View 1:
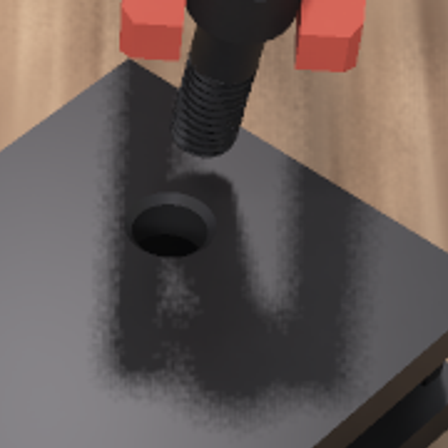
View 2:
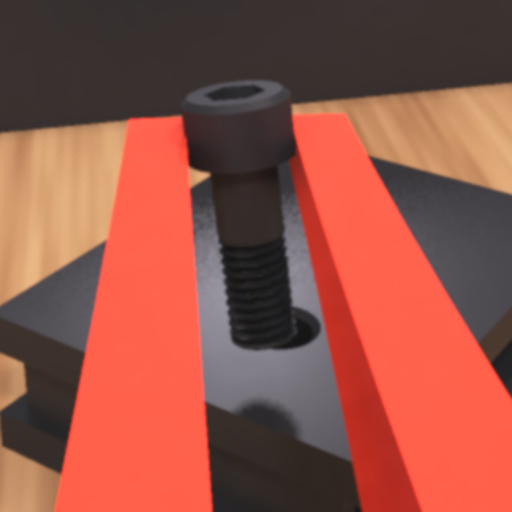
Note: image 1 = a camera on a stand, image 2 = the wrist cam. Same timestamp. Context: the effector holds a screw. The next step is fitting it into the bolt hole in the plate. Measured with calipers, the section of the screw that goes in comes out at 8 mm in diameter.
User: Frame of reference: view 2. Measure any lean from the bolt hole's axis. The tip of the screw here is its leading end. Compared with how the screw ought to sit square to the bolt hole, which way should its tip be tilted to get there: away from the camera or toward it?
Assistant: Away from the camera
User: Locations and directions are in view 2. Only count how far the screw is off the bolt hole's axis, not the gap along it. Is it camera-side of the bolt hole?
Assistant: Yes.
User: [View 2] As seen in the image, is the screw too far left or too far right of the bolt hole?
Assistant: Too far left
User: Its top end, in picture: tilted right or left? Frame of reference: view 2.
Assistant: left
